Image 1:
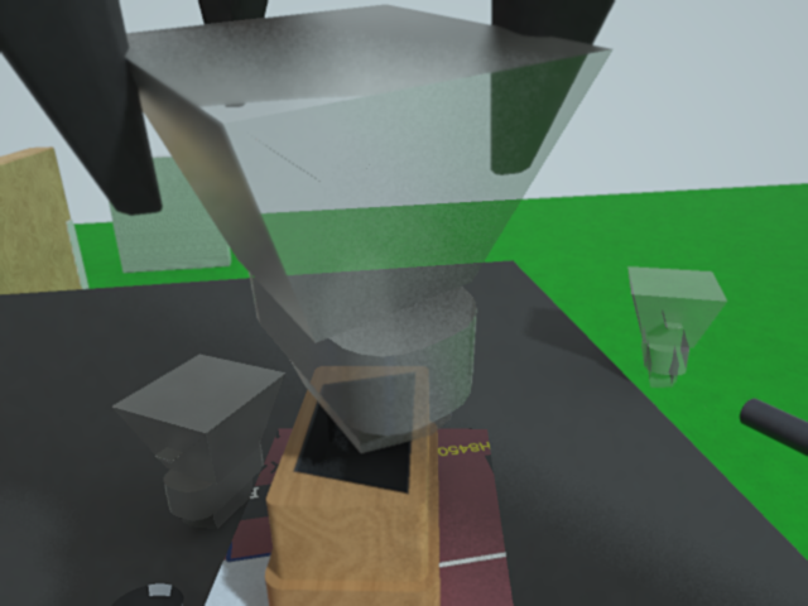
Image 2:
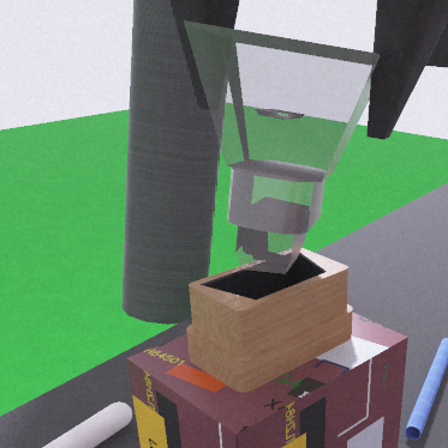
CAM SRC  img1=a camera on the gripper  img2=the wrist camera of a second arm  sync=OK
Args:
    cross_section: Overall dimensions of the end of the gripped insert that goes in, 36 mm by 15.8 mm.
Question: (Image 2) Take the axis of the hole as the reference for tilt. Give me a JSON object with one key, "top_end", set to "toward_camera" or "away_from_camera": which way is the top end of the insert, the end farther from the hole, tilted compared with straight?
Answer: {"top_end": "away_from_camera"}
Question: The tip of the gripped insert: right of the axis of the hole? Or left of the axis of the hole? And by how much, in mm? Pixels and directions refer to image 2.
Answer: Right, 0.1 mm
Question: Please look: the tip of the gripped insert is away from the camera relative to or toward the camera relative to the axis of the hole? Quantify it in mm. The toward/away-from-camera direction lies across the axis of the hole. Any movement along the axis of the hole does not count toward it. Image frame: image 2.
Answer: Away, 0.3 mm
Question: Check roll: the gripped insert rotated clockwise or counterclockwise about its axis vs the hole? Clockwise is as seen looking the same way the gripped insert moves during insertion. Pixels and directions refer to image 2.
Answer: Counterclockwise
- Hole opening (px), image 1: [360, 422]
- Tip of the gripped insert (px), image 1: [360, 403]
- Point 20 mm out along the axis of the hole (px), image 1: [355, 329]
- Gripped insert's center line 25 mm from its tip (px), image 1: [352, 293]
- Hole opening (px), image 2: [272, 275]
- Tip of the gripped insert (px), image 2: [272, 262]
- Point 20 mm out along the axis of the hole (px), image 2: [270, 216]
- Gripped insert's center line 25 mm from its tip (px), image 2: [281, 184]
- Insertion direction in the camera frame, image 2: [-0.04, 0.88, 0.48]
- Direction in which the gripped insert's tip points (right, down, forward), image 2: [-0.16, 0.93, 0.32]
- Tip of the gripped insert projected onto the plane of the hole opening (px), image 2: [272, 275]
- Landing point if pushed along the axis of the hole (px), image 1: [361, 423]
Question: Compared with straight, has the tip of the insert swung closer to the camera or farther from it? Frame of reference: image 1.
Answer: farther
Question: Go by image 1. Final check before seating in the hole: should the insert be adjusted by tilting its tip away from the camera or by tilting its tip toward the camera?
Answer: It should be adjusted by tilting its tip 11.6° toward the camera.
